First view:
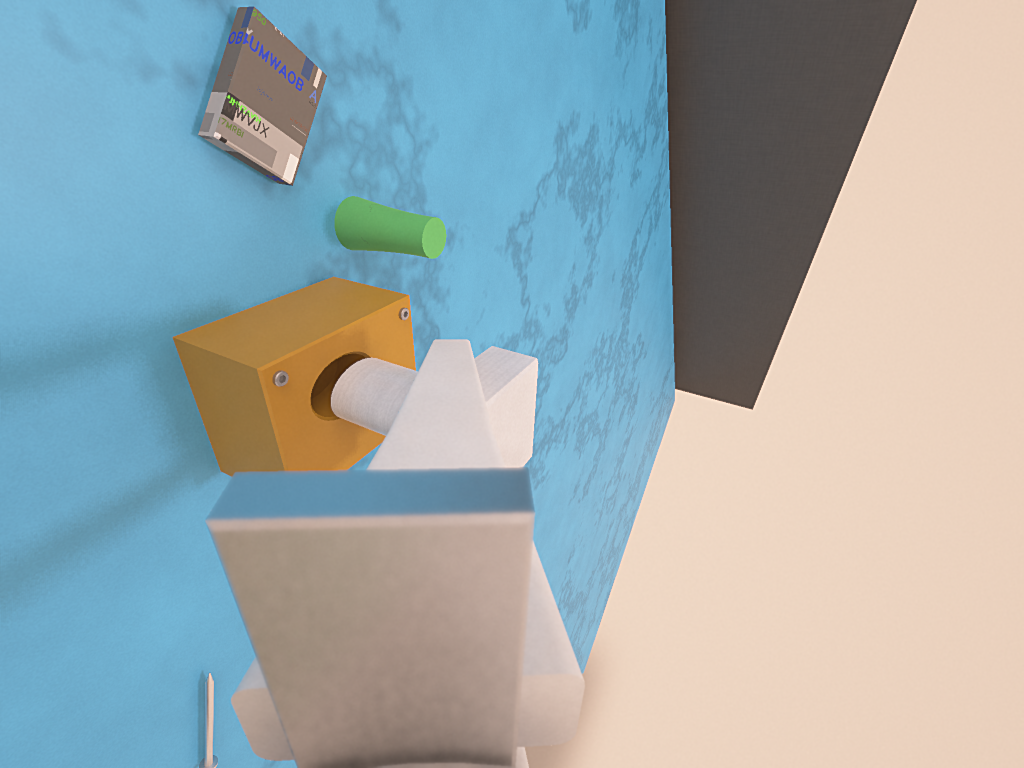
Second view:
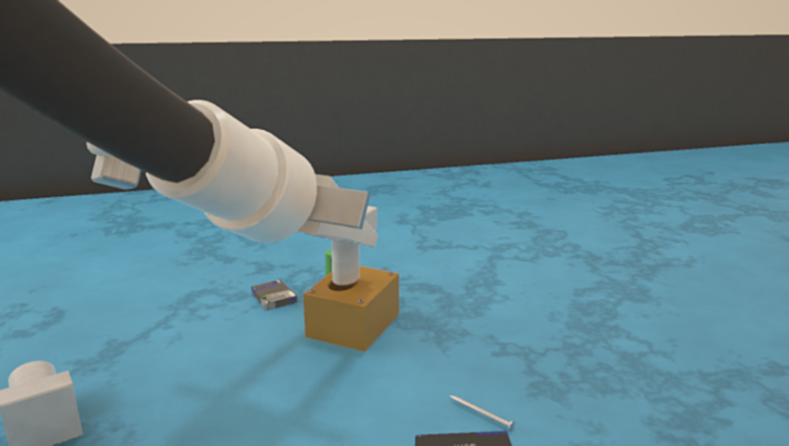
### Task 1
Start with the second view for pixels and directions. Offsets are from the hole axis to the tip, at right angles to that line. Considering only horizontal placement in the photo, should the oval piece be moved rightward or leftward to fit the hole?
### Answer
It should be moved leftward.
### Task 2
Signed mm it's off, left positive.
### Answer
-3.1 mm
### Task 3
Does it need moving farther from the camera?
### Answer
No.
